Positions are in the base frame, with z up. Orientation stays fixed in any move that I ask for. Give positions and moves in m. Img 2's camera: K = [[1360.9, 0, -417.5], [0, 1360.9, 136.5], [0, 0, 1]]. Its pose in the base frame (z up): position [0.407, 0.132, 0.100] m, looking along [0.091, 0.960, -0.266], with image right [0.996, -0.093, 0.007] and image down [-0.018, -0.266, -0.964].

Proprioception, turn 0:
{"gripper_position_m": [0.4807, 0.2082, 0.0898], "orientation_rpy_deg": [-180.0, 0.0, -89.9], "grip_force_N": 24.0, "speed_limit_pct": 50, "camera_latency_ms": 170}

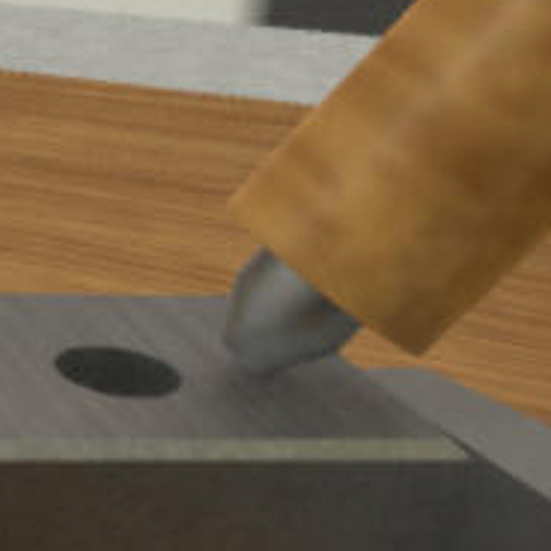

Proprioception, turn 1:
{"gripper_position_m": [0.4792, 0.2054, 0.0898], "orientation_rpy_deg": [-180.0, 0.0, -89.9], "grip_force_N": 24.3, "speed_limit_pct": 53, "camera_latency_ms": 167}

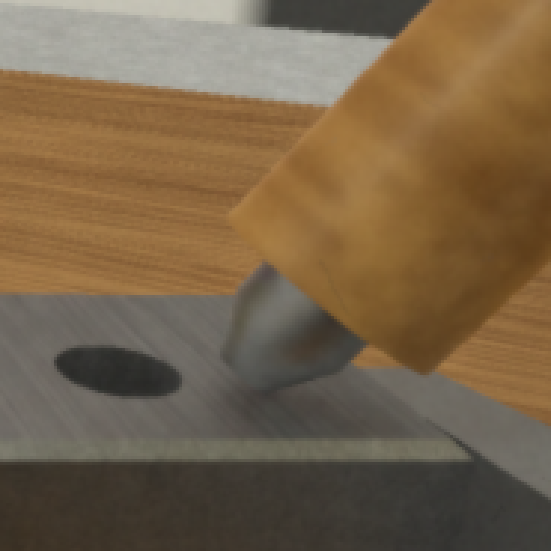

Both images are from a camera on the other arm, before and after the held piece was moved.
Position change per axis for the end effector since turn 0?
[-0.0015, -0.0028, 0.0000]
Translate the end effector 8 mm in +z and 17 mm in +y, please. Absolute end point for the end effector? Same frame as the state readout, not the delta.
[0.4792, 0.2224, 0.0978]
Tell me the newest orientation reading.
[-180.0, 0.0, -89.9]
